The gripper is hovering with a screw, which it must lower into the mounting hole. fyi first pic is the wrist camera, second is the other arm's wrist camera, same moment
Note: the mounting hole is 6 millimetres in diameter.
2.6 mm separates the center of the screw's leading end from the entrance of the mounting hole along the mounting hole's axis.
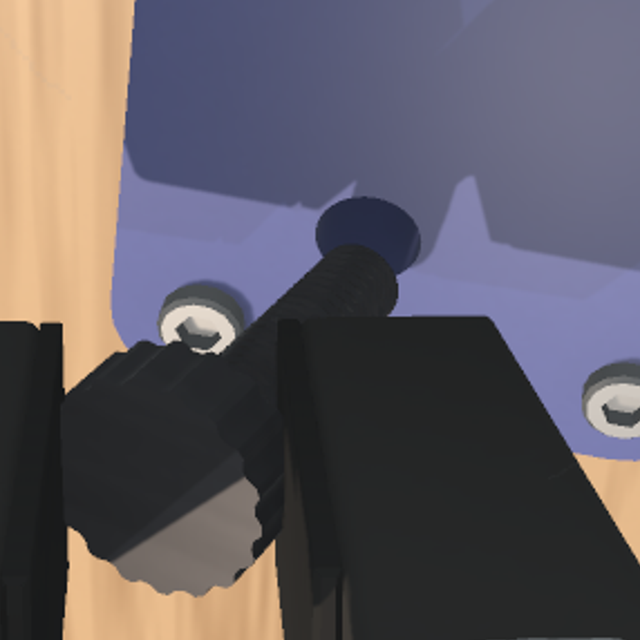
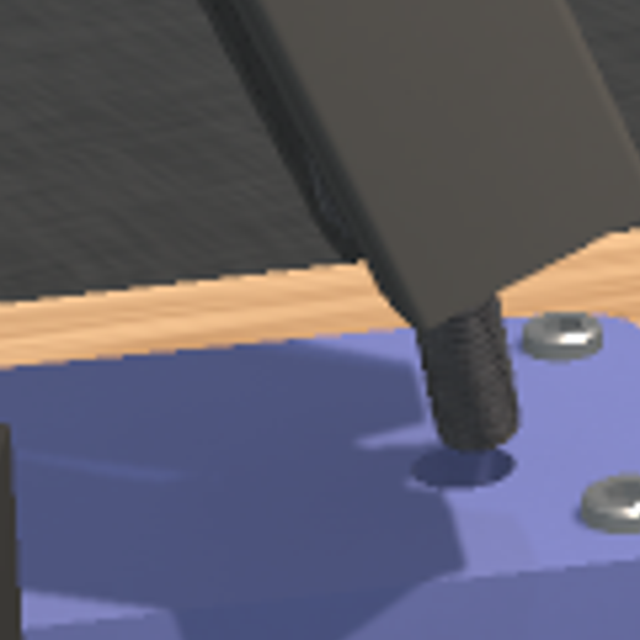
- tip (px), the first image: (360,281)
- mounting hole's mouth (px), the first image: (368,239)
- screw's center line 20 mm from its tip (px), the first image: (178,461)
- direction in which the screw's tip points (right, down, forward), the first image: [0.41, -0.42, 0.81]
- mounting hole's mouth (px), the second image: (463,467)
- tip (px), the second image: (478,424)
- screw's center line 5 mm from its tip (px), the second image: (466,361)
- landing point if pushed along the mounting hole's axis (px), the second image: (481,464)
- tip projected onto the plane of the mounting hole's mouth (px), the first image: (366,253)

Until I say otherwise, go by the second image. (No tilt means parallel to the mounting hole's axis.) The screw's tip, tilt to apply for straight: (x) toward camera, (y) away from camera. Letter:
x

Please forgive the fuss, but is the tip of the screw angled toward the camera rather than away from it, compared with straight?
No

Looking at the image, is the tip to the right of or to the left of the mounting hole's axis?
right

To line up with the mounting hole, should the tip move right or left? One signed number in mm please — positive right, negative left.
-1

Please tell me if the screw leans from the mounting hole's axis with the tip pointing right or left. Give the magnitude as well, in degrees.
right, 5.4°

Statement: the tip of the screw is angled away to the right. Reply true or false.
true
